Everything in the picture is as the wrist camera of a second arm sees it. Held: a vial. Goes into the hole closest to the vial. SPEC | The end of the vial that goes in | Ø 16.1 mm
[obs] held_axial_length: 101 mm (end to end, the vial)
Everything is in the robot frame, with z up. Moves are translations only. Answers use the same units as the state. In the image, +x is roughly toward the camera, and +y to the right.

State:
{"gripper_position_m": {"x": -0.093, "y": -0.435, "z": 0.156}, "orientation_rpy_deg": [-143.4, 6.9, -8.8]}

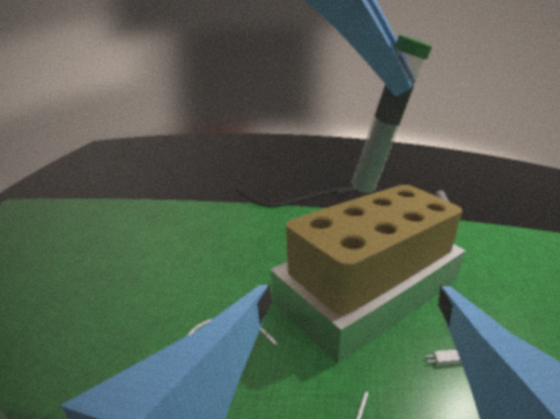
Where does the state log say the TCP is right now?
{"x": -0.093, "y": -0.435, "z": 0.156}
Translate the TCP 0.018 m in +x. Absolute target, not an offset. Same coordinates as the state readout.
{"x": -0.075, "y": -0.435, "z": 0.156}
